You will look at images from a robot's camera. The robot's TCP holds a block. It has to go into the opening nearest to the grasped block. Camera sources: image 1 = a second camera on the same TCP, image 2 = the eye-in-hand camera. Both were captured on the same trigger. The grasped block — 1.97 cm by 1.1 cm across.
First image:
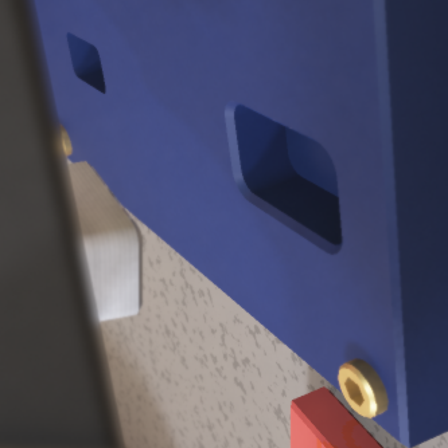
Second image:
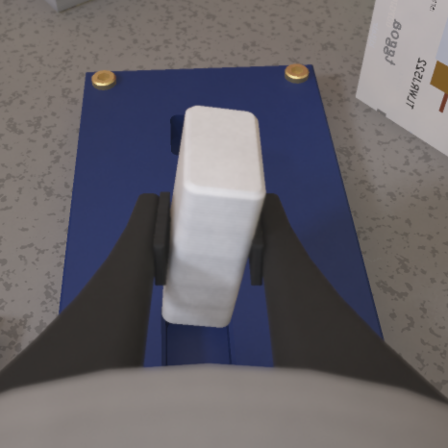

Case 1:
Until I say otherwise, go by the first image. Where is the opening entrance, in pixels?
(279, 173)
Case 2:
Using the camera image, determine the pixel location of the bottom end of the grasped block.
(115, 232)
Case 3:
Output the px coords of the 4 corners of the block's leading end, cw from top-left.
(90, 163), (142, 232), (142, 310), (92, 232)
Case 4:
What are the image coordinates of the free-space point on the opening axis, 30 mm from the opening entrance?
(43, 261)
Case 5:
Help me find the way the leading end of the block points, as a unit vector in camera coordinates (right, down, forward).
[0.98, -0.15, 0.16]
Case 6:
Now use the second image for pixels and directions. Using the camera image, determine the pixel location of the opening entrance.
(198, 345)
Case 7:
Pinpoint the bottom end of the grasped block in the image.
(196, 280)
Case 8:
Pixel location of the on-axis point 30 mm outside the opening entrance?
(195, 250)
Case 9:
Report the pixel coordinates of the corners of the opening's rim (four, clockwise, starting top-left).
(165, 299), (226, 296), (234, 395), (166, 399)
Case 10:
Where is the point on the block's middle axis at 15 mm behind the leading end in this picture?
(209, 216)
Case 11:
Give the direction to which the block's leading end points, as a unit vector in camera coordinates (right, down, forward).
[-0.15, 0.75, 0.65]
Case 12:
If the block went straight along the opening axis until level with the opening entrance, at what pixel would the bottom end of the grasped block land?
(197, 342)
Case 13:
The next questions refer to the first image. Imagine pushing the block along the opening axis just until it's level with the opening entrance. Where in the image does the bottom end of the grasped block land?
(276, 172)
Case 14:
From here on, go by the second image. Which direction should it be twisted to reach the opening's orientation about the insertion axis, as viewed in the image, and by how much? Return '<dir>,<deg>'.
counterclockwise,3
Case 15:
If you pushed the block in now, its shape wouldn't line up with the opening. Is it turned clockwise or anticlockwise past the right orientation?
It's turned clockwise past it.
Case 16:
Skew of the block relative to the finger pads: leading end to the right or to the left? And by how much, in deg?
9 degrees left
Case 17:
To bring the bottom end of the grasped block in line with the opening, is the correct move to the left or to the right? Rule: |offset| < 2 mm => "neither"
neither
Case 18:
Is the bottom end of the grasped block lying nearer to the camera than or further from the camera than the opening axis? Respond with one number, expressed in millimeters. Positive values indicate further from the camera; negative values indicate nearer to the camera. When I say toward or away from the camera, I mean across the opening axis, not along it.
0.5
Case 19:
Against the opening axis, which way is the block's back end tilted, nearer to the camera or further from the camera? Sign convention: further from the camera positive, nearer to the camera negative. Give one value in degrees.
6
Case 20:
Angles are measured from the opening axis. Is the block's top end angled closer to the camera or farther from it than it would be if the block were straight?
It's angled farther from the camera.
